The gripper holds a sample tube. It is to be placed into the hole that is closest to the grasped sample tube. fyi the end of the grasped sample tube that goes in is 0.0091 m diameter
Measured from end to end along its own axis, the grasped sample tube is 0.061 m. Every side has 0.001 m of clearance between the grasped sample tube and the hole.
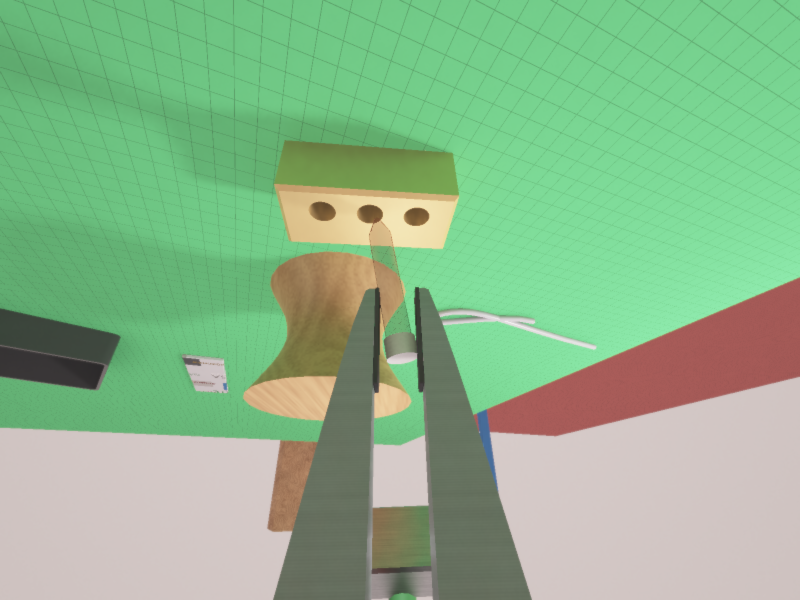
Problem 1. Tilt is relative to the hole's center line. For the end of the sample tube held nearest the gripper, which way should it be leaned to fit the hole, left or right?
left
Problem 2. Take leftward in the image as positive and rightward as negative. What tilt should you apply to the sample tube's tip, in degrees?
-9°
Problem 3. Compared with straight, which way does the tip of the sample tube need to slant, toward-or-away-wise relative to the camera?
Away from the camera
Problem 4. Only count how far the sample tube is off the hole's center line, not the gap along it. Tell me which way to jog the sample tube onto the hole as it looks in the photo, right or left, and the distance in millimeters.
Left, 3.0 millimeters
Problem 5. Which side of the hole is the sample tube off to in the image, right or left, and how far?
Right, 3.0 mm
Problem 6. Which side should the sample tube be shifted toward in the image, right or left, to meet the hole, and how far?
Left, 3.0 mm
